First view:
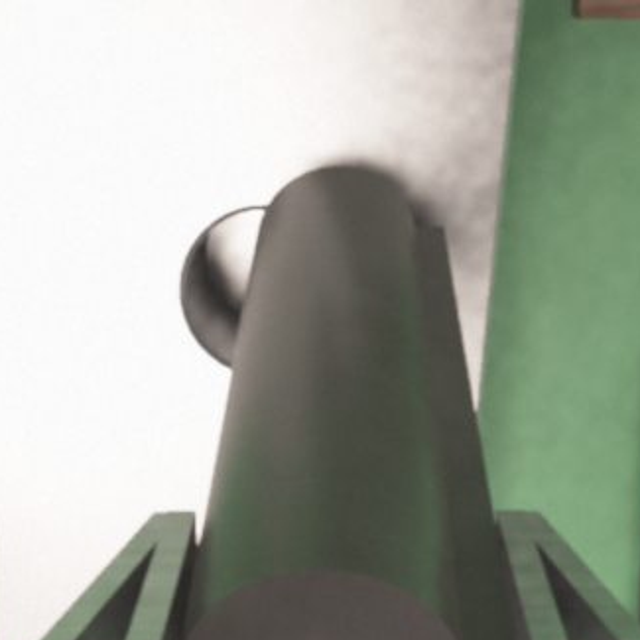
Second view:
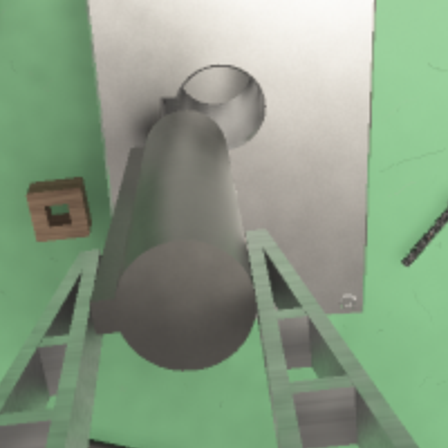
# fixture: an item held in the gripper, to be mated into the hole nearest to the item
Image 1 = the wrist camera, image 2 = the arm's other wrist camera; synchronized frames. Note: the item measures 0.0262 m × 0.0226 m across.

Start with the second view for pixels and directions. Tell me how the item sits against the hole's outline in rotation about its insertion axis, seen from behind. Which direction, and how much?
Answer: Counterclockwise, 4 degrees

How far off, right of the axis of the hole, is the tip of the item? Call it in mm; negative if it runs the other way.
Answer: -10.2

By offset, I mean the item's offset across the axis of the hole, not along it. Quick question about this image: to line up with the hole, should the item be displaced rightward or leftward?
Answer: It should be displaced rightward.

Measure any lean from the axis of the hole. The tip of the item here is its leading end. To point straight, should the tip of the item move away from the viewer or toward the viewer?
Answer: toward

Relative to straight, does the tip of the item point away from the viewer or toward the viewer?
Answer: away

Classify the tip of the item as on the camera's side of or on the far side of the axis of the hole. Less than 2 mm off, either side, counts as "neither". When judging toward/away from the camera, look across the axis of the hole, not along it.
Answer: Far side
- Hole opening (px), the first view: [264, 293]
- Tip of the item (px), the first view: [336, 247]
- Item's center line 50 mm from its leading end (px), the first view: [331, 395]
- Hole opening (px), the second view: [220, 108]
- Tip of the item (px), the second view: [186, 151]
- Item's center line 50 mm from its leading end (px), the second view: [185, 204]
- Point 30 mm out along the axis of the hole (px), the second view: [225, 151]
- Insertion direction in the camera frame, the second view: [0.00, -0.48, 0.88]
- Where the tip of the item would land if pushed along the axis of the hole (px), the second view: [185, 139]
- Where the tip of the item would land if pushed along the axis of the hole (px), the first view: [336, 239]
